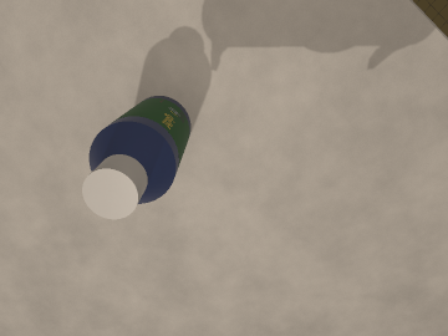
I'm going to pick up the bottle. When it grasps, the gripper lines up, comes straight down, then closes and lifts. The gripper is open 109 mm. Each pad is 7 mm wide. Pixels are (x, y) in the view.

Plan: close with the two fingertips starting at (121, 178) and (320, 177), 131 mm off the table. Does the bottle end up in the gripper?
No
